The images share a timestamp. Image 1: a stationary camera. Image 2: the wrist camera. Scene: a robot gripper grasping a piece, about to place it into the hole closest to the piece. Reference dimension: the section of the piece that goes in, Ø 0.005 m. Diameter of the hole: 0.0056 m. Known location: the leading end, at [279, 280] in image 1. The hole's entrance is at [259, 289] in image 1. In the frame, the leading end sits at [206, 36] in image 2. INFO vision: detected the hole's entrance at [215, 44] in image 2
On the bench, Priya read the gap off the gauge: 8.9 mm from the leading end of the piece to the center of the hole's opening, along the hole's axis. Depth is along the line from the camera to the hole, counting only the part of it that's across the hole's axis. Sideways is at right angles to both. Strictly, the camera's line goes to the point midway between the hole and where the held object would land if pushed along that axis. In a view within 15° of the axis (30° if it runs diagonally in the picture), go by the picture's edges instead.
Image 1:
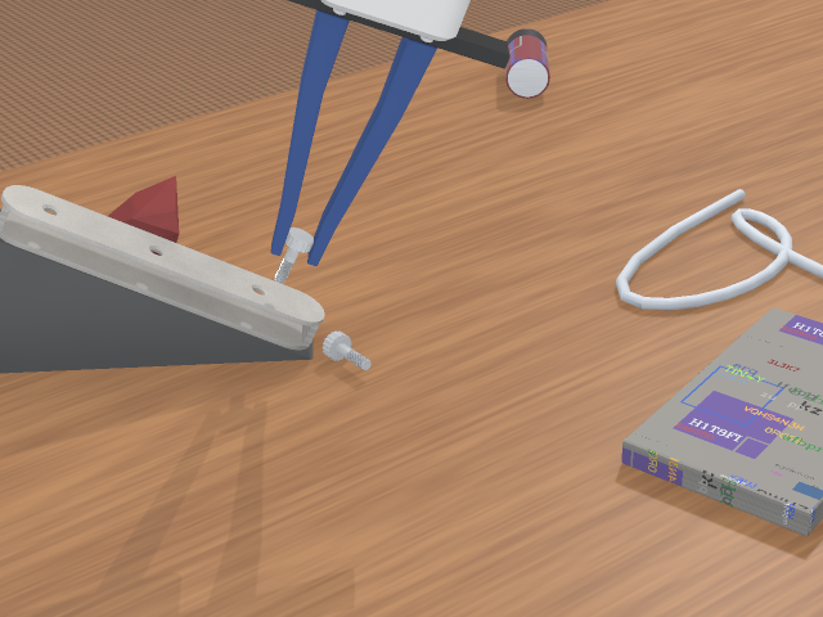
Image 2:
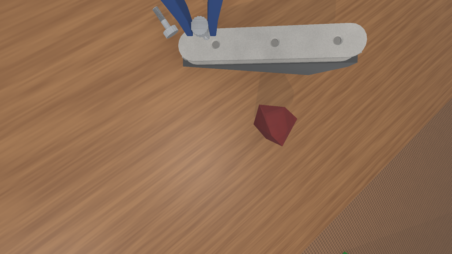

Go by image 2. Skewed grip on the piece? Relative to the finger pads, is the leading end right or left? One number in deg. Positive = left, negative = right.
-7

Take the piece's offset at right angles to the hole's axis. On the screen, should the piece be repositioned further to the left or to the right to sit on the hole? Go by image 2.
It should be repositioned further to the right.

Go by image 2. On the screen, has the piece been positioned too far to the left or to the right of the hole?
It has been positioned too far to the left.

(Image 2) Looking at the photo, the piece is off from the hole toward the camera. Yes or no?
No

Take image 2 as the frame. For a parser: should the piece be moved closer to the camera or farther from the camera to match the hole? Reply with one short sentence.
It should be moved closer to the camera.

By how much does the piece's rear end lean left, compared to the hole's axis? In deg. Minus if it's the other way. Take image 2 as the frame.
0
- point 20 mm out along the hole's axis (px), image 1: [278, 251]
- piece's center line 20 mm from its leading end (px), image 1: [298, 241]
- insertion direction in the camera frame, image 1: [-0.43, 0.80, 0.42]
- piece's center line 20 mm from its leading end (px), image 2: [200, 27]
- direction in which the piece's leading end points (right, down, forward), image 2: [0.11, -0.09, 0.99]
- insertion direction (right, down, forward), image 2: [0.11, -0.08, 0.99]
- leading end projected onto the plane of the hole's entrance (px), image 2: [208, 40]
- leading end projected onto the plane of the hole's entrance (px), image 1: [270, 297]
